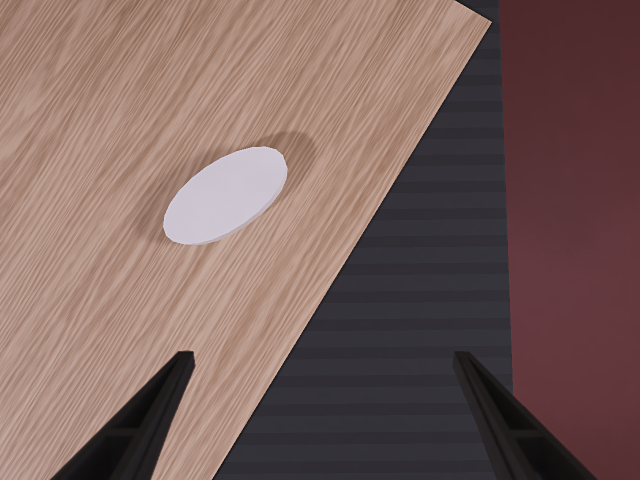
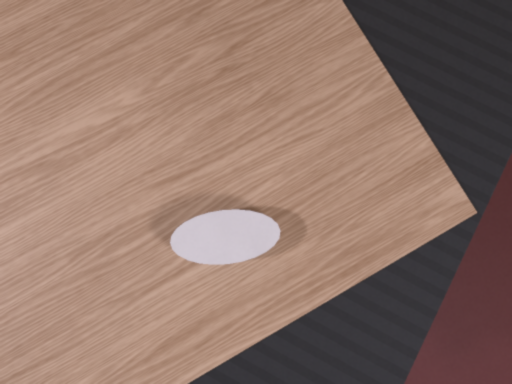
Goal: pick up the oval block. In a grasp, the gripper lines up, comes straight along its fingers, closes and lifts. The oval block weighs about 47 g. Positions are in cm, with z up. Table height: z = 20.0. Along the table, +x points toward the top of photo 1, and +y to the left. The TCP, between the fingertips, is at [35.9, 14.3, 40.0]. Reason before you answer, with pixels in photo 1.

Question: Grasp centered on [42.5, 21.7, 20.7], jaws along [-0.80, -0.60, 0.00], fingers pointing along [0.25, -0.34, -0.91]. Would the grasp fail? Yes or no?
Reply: Open fingertips: [187, 168] and [242, 243]
Their height above the table: 0.7 cm
Way in: clear.
The fingers overlap it by 1.0 cm from their tips.
Width at the pads: 4.4 cm
Once gripped, the pads press on it head-on.
Weight: about 47 g
Center of mass: [227, 196]
The pads can hold that.
Answer: No
